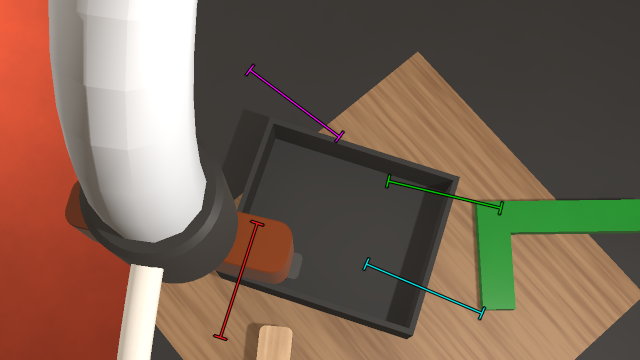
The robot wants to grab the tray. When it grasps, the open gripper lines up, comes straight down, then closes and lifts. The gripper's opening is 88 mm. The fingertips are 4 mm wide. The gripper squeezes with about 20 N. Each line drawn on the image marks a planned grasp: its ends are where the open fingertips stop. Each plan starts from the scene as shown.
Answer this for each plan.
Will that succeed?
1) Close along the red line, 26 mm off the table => Yes
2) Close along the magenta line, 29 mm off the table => No
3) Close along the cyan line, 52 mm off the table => No
